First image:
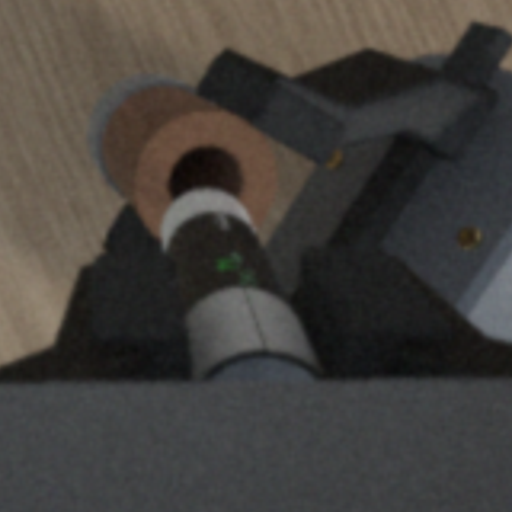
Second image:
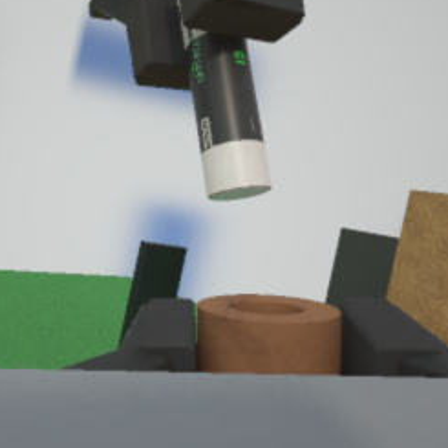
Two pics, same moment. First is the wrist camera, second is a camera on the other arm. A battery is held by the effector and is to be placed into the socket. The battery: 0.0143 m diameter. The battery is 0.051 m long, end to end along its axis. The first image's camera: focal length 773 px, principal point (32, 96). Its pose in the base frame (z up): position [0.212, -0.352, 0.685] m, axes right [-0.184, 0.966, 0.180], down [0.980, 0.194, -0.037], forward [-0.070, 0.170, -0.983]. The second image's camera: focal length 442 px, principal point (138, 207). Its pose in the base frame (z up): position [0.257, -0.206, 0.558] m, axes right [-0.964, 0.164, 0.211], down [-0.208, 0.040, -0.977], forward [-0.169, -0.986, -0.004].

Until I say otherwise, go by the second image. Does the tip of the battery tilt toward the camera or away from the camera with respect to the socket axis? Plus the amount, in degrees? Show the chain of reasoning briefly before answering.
If it were straight, the battery would be seen about 93° from end-on
It's seen about 100° from end-on
Its tail end leans 100 - 93 = 7° away from the camera, so its tip points toward the camera
Answer: Toward, 7°
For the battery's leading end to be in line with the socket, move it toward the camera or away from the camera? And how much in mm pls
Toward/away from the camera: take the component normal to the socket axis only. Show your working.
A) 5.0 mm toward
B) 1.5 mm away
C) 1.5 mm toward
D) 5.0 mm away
The second image: tip at (239, 194), socket at (266, 306)
The first image: tip at (205, 230), socket at (206, 183)
Let g be the gap along the axis, d the offset away from the second image's camera, and s the offset to the right in the second image
s ≈ -5.6 mm
In the second image it looks 23.9 mm out along the axis: 0.98 g + 0.19 d + 0.01 s = 23.9
In the first image it looks 4.9 mm out along the axis: 0.39 g - 0.92 d - 0.06 s = 4.9
Solving: g = 23.5 mm, d = 5.0 mm
Answer: A
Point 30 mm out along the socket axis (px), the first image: (265, 233)
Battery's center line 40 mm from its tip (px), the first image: (246, 362)
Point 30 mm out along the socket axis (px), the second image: (266, 161)
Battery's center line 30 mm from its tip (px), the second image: (219, 69)
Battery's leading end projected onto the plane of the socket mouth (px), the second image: (239, 300)
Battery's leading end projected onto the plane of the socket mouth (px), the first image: (168, 191)
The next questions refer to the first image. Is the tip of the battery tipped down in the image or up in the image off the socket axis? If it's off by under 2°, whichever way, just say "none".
Up
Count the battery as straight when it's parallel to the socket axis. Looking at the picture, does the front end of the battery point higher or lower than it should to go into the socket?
higher
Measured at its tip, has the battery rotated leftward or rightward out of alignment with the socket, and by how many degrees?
Rightward, 11°
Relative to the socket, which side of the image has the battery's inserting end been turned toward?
Right
